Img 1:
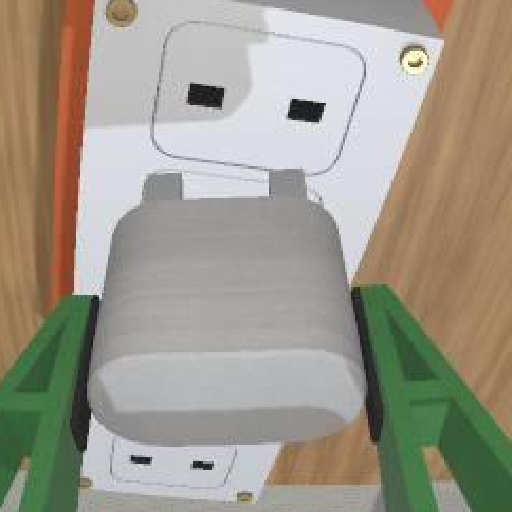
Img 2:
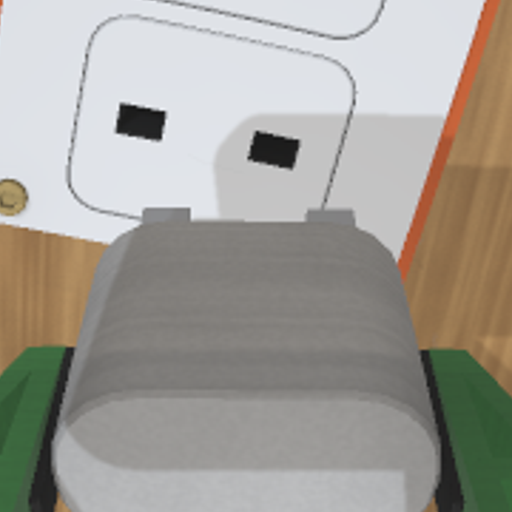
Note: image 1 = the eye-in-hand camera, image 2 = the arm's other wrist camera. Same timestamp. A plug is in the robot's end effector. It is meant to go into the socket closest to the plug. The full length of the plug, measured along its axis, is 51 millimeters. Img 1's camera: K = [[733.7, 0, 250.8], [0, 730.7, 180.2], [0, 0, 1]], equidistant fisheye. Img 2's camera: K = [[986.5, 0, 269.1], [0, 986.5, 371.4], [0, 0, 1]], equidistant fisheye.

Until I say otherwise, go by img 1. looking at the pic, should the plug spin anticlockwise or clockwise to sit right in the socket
clockwise
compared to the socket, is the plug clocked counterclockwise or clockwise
counterclockwise
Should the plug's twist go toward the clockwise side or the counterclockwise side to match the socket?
clockwise
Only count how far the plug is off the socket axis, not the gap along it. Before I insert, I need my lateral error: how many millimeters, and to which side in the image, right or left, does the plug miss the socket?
6.9 mm, left
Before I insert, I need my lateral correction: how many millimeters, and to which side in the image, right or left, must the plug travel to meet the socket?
6.9 mm, right
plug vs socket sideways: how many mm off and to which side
6.9 mm, left
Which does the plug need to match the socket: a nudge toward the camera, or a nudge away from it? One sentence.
It needs a nudge away from the camera.
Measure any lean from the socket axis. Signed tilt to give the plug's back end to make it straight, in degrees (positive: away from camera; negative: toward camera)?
+2°
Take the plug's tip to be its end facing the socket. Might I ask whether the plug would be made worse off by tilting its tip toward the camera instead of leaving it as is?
No
